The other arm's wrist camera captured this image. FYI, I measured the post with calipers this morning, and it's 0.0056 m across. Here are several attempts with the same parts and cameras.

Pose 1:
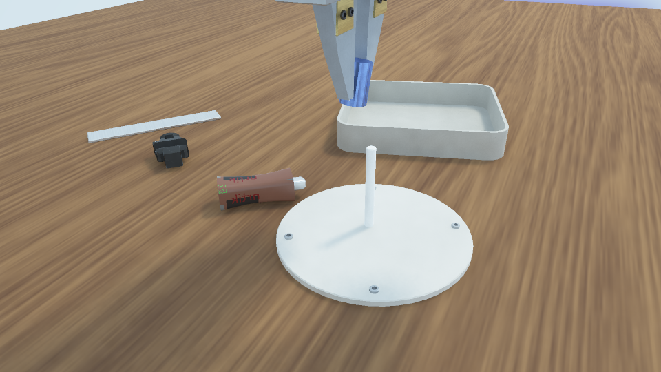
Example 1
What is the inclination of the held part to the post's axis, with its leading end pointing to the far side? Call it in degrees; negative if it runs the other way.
-6

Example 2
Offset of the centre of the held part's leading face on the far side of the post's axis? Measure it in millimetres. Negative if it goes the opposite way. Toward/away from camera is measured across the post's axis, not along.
1.3

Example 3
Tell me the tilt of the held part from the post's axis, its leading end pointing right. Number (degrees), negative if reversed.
-7

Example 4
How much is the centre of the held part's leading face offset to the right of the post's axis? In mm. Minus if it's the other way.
-10.8

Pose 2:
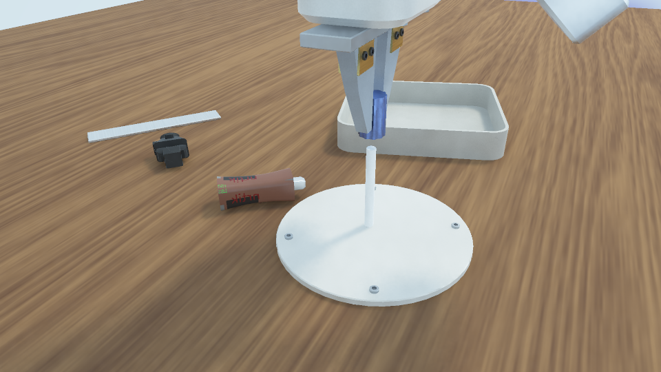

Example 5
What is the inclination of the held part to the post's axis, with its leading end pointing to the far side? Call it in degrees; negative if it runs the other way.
0

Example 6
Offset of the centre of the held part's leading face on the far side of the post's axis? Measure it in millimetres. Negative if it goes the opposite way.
0.0

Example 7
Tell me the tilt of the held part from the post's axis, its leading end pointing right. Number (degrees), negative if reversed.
0

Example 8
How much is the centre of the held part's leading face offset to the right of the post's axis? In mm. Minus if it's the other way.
0.0

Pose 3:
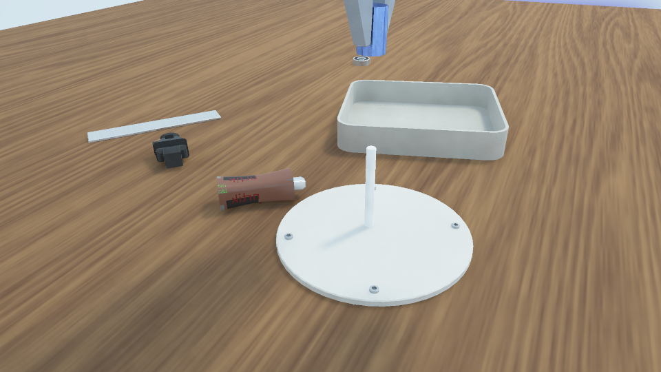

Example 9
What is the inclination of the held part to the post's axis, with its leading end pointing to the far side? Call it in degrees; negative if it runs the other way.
-2

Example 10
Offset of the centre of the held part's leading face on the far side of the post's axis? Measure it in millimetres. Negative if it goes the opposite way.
0.8

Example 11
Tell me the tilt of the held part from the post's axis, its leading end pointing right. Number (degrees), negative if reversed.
-1

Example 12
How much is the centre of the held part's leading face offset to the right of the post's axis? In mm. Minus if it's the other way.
-1.7

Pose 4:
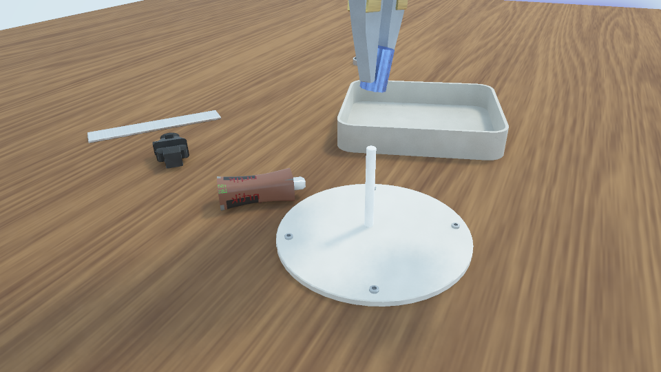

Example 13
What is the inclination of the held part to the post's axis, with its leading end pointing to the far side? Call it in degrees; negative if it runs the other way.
-8

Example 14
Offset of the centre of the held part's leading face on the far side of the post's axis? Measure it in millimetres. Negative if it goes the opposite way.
18.0

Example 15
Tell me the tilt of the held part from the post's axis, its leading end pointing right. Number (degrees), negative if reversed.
-10

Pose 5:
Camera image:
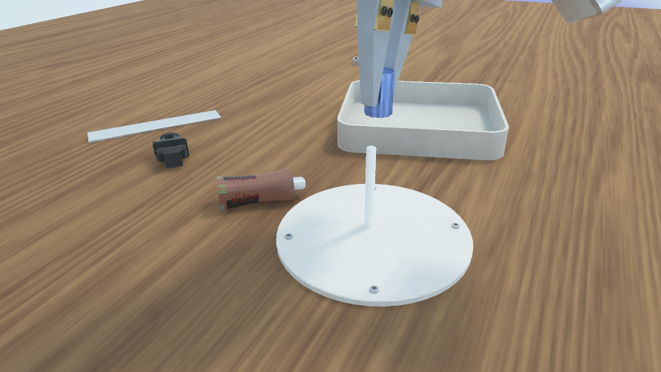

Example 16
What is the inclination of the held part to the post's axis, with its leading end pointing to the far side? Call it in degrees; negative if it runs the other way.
-2

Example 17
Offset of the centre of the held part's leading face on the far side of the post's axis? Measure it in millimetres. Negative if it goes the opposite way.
-1.5

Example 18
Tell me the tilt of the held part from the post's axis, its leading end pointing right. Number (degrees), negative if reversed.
0

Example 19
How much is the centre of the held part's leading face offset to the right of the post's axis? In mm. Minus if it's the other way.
3.1

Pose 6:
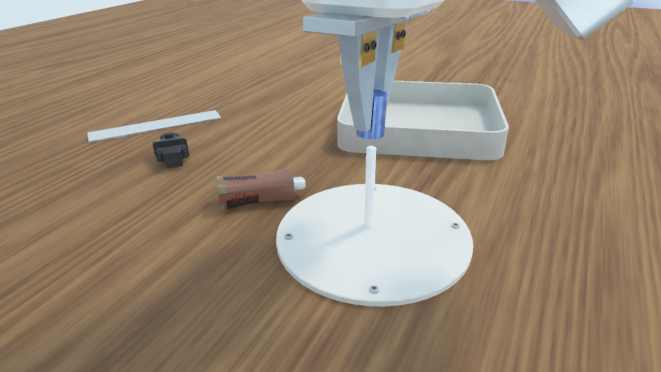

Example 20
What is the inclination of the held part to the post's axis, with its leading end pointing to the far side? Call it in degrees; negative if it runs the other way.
-4

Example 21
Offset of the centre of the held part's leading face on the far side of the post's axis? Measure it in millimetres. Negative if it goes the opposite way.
-5.0

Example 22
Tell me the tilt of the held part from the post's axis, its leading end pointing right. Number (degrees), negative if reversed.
-2

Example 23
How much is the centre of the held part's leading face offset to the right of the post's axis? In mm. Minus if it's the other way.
-0.8

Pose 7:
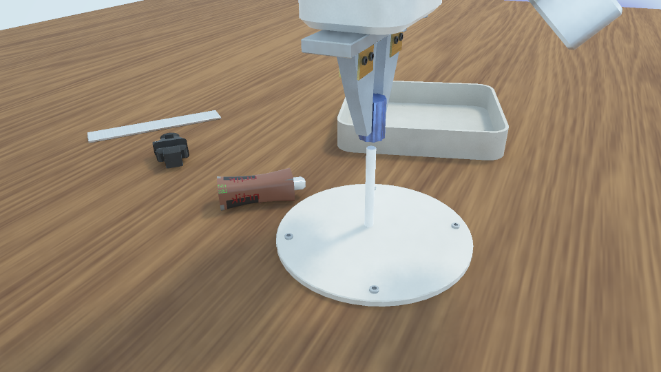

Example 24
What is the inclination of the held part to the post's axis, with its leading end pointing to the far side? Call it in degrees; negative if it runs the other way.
0

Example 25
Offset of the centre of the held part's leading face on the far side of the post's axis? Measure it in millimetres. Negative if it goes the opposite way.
3.5

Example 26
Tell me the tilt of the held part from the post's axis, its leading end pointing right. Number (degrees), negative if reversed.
0

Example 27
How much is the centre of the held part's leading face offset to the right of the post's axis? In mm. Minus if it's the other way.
-0.1

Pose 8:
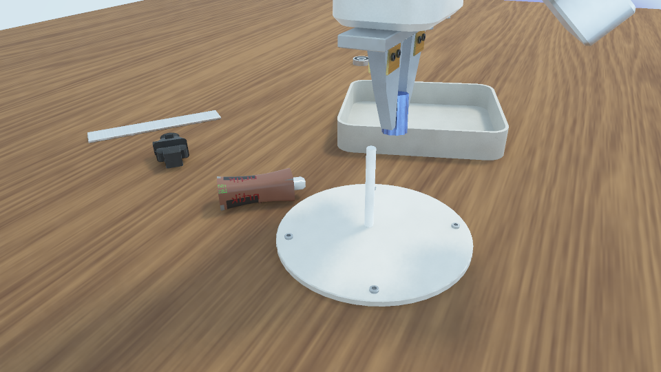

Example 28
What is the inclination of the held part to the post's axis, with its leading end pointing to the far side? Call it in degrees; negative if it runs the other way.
-9

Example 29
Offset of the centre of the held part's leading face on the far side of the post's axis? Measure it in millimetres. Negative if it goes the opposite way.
18.8

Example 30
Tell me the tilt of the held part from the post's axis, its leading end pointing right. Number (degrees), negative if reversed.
1

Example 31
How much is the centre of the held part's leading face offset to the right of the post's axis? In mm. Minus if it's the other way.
13.0
